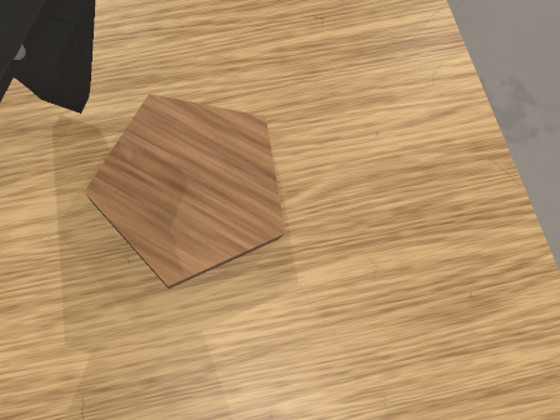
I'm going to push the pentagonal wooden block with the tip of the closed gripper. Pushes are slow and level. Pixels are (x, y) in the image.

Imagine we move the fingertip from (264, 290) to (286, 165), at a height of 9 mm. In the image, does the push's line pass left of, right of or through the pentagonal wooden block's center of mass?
Right of it

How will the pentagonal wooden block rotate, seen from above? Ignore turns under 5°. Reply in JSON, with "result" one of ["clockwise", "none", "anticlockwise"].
{"result": "anticlockwise"}
